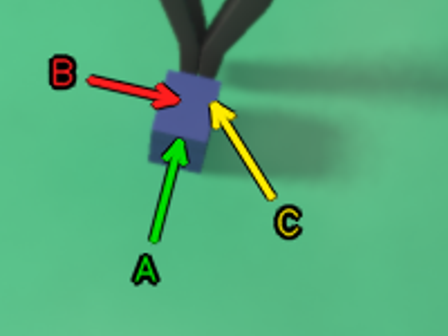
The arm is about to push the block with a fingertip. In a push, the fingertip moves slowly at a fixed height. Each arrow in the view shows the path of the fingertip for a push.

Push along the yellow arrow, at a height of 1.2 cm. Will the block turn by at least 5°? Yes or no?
Yes
